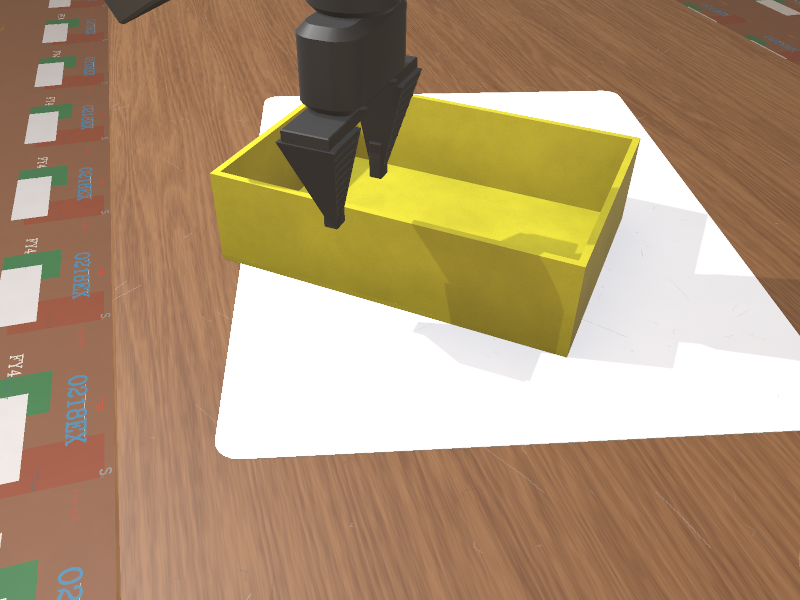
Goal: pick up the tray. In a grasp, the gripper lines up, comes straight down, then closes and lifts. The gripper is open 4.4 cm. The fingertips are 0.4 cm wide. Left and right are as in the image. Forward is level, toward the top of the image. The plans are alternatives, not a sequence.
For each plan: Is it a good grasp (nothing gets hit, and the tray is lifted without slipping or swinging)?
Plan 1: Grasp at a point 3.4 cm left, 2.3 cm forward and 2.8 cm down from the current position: Yes
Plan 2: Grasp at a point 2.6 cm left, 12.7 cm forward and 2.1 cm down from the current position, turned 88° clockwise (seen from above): Yes
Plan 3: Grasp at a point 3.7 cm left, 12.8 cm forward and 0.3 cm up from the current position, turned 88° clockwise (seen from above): No
